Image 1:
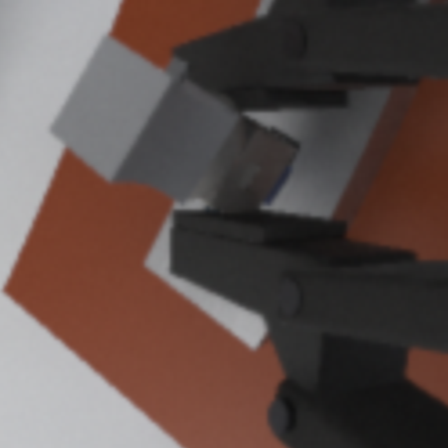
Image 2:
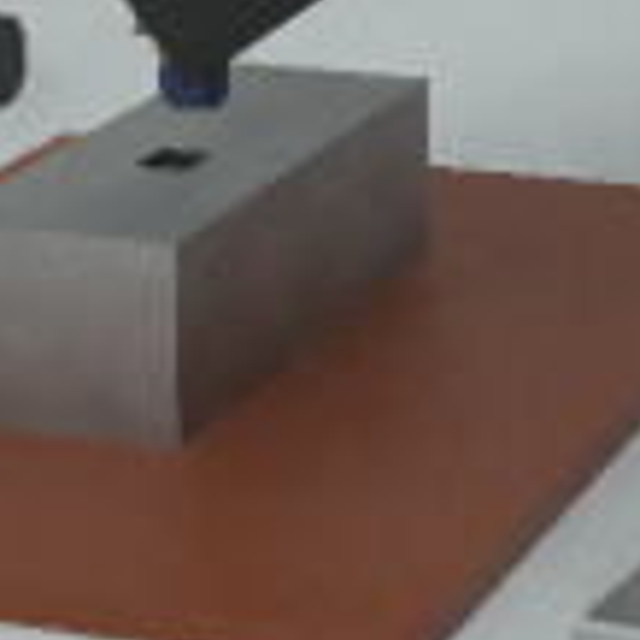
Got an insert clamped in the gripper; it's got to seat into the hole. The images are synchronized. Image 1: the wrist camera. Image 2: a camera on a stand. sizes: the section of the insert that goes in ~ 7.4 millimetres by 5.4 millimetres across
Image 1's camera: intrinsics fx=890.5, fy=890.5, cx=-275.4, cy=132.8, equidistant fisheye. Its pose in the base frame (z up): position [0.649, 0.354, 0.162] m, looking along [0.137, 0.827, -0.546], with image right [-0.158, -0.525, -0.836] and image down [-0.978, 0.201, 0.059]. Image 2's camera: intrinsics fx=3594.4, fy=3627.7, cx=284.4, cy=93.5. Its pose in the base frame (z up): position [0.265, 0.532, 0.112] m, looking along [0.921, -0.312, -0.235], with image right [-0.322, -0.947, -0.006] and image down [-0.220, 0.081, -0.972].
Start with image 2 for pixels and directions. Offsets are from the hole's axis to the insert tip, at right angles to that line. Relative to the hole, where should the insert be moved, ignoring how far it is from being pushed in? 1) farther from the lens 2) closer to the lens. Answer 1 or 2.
1

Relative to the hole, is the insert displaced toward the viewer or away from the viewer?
Toward the viewer

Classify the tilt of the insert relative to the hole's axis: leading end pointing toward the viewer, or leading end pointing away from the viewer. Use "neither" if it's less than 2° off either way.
toward

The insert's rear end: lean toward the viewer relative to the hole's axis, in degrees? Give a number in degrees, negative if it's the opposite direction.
-15.2

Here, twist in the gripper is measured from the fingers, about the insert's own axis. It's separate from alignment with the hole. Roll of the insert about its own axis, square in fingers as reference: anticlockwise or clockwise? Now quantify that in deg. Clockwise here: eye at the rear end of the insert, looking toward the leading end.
30.7° clockwise
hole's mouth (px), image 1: (276,156)
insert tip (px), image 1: (274,181)
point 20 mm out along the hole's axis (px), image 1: (232,166)
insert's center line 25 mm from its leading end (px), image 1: (213,153)
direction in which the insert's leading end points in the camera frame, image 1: [0.83, 0.21, 0.52]
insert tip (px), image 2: (196,109)
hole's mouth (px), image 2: (173,159)
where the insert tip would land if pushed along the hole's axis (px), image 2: (196,167)
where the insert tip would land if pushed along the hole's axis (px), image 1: (288,177)

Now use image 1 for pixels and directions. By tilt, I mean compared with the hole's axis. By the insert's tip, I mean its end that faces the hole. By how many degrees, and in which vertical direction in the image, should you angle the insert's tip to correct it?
15.2° up

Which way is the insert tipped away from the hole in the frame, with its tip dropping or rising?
dropping

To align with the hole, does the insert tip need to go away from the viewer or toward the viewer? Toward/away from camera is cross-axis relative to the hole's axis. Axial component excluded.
away

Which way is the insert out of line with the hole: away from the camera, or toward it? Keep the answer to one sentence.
It is out of line toward the camera.
